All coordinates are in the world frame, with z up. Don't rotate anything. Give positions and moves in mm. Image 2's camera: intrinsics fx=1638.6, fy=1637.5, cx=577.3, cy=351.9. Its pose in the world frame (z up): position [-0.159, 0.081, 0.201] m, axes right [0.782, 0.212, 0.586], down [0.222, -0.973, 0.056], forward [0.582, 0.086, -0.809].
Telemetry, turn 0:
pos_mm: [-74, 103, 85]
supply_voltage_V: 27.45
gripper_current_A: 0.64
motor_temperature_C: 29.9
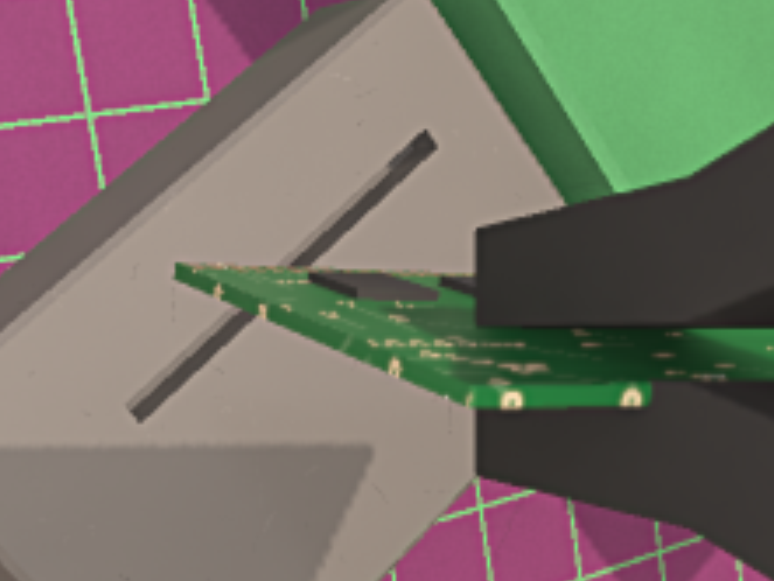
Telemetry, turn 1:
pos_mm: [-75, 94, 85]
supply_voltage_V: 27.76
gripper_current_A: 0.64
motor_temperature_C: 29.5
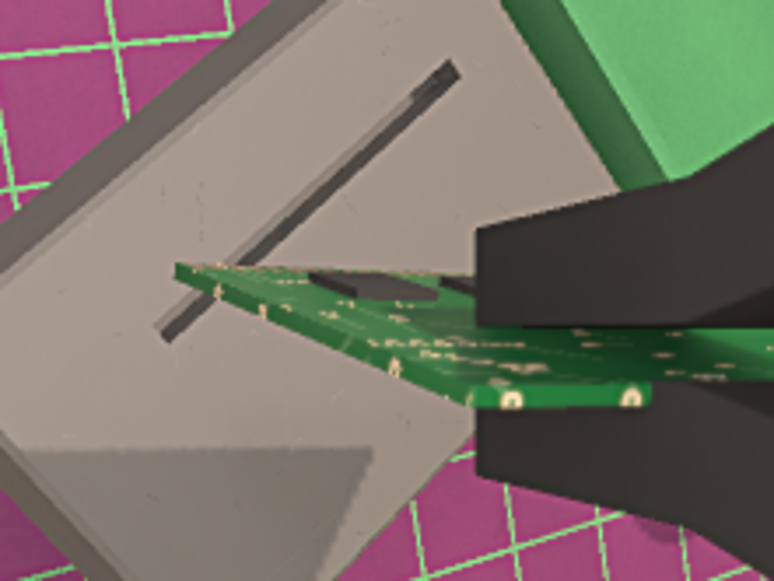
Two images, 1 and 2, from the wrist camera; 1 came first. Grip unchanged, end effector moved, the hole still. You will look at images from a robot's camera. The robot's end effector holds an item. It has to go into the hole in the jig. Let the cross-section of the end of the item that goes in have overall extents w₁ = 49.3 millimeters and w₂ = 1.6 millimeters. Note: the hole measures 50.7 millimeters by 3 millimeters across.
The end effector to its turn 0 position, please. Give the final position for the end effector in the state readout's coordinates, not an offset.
[-74, 103, 85]

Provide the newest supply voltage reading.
27.76 V
